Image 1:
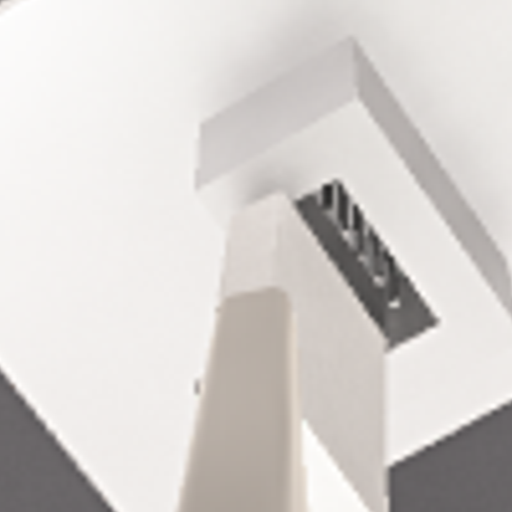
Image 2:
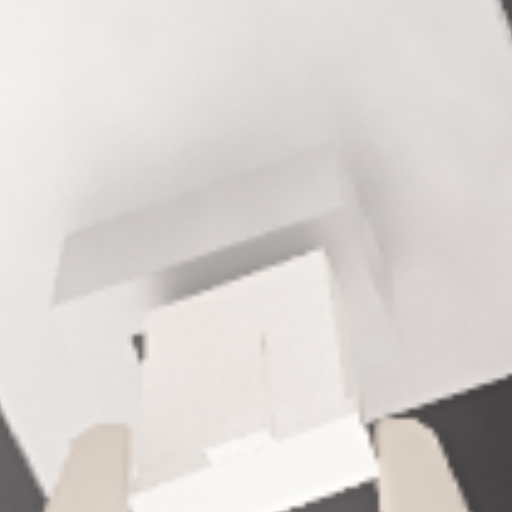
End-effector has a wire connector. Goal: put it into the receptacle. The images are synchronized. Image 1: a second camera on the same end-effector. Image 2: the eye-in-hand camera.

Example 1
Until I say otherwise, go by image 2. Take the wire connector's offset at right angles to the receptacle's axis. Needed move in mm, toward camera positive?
-4.9 mm

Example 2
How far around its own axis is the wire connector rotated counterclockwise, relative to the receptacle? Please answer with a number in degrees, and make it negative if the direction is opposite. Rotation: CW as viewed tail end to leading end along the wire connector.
0

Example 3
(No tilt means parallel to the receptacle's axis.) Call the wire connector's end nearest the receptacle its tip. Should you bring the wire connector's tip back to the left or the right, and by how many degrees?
The right, 2°

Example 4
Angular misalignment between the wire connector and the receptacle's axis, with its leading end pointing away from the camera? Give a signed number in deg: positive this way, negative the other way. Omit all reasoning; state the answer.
3

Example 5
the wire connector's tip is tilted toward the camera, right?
no

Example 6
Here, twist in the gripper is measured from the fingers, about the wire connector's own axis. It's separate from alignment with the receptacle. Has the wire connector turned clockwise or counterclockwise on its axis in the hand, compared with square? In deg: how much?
counterclockwise, 20 degrees
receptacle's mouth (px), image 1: x=362, y=266
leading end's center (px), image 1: x=308, y=276
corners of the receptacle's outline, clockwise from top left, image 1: x=282, y=208, x=337, y=177, x=440, y=323, x=386, y=352
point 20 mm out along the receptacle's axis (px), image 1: x=375, y=410
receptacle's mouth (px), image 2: x=228, y=331
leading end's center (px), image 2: x=244, y=302
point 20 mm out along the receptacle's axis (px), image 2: x=226, y=475
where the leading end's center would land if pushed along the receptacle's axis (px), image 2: x=244, y=288
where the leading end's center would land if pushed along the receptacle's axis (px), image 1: x=308, y=261

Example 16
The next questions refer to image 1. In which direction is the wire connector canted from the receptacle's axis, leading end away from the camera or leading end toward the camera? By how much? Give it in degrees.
away, 1 degree
